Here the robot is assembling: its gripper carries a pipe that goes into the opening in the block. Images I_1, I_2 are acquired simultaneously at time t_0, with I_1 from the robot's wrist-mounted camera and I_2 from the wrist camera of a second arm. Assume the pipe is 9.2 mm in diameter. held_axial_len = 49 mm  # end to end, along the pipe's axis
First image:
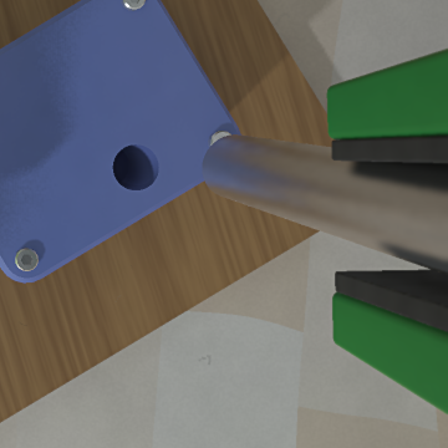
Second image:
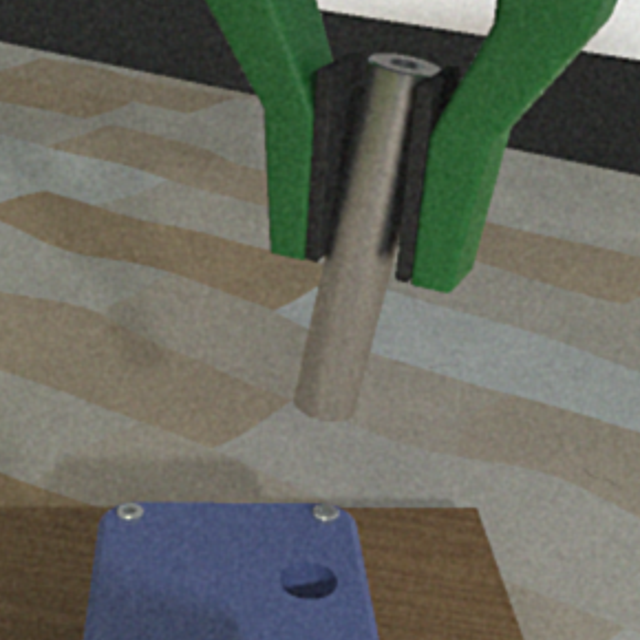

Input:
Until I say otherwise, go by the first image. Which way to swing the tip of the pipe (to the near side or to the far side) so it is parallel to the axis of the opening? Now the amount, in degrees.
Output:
far side, 4 deg
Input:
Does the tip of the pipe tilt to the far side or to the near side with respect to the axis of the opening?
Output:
near side
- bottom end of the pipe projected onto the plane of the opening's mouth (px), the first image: (150, 162)
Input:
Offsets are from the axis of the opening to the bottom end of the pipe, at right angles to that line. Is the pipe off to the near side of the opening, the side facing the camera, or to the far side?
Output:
far
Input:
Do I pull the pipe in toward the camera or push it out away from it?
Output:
Pull it in toward the camera, 3 mm.
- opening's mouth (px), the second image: (308, 580)
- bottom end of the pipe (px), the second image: (324, 404)
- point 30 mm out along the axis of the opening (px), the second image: (321, 422)
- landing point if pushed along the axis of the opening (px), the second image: (310, 568)
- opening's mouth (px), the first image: (135, 167)
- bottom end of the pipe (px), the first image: (233, 166)
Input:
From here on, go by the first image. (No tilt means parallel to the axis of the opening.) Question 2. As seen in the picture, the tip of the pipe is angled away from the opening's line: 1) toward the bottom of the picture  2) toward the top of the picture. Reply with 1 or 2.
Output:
2
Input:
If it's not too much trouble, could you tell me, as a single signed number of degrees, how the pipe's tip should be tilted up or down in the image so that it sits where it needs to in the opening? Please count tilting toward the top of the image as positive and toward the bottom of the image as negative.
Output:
-7°
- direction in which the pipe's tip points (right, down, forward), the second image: [-0.15, 0.81, 0.57]
